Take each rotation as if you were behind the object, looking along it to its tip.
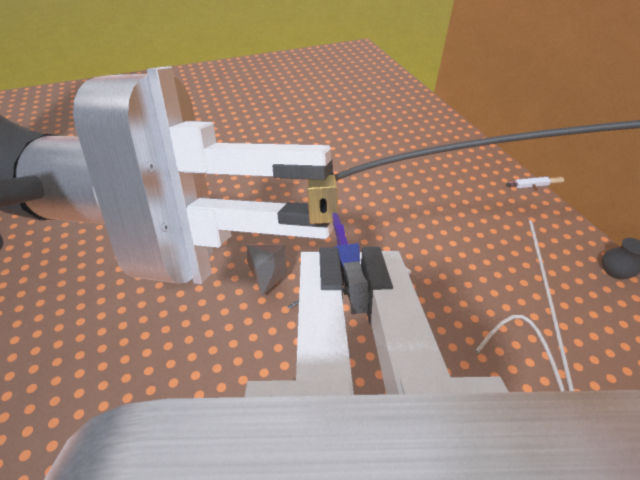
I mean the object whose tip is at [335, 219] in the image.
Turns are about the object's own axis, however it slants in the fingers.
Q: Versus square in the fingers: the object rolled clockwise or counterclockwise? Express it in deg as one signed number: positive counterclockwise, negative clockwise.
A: 5.2
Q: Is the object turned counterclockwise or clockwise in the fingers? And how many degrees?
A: counterclockwise, 5.2 deg
